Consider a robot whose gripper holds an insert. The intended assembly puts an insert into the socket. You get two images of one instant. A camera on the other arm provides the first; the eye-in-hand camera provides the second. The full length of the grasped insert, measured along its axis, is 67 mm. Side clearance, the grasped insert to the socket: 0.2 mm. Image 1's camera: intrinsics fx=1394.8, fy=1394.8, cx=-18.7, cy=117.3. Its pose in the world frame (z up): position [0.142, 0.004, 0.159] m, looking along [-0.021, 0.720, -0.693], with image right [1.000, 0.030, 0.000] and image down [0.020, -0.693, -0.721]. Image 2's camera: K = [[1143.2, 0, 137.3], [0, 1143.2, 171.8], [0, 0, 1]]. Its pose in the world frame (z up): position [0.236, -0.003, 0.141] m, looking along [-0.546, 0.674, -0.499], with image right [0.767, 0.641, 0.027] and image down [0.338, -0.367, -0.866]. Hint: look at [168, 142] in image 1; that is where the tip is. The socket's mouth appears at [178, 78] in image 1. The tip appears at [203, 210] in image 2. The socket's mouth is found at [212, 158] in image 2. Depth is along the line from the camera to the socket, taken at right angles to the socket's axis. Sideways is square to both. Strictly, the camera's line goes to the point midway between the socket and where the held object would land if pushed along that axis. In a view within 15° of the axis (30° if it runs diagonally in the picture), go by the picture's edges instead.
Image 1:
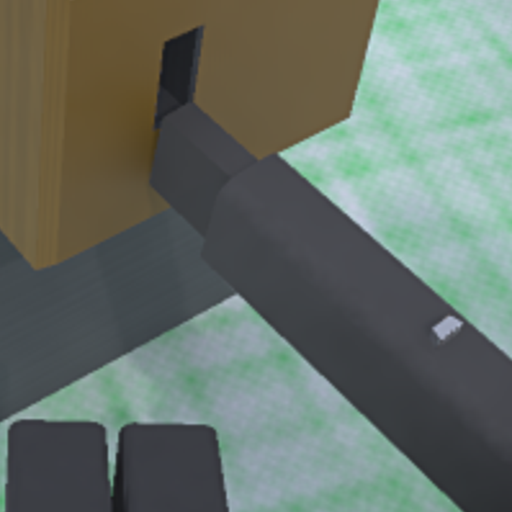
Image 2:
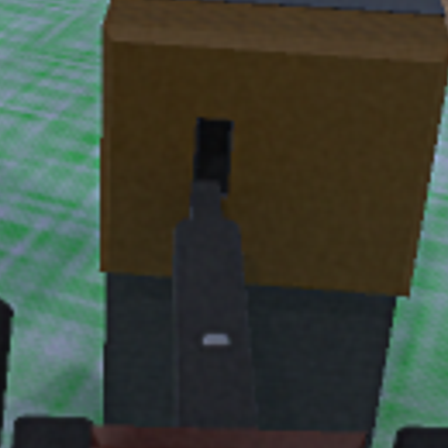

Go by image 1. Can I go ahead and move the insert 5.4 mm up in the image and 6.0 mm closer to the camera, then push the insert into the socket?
Not yet. Swing the insert's tail end 7° closer to the camera, pivoting on its tip. Then make that move, and guide it straight in.
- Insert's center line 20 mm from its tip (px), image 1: [308, 272]
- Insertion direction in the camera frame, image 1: [-0.54, -0.59, 0.61]
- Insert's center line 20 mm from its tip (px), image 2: [207, 307]
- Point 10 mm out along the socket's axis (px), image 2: [208, 196]
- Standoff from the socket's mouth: 0.7 mm
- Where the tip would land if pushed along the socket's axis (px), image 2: [203, 208]
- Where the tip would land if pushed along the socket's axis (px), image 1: [164, 138]
